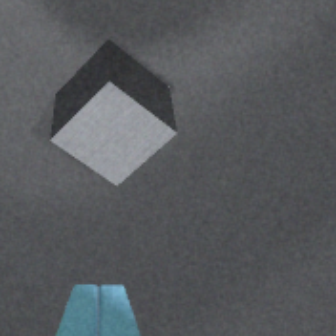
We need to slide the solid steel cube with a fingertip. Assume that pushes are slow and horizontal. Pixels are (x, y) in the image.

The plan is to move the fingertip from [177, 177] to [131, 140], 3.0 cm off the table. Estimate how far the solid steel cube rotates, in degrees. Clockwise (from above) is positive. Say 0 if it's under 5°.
0
